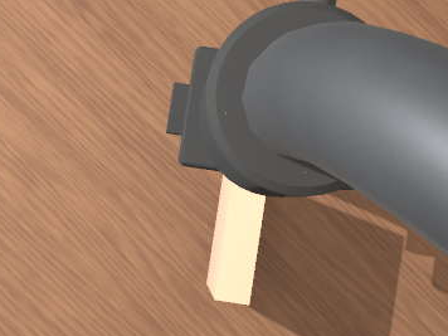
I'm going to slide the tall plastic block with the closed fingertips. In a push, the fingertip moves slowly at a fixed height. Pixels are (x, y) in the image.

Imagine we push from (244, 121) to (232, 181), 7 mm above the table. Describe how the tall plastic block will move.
It slides along with almost no turn.
